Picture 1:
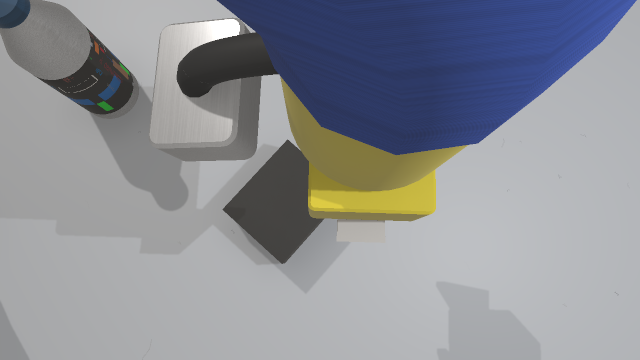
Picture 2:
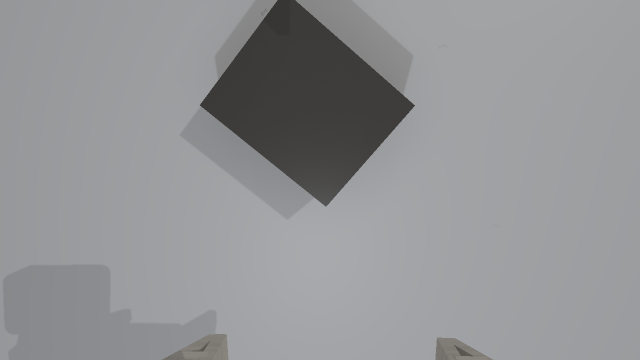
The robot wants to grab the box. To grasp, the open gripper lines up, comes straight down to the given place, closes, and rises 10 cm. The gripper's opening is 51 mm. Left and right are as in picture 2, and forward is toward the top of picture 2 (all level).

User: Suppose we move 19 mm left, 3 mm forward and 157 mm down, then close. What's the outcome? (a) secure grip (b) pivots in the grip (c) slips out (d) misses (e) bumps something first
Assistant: e
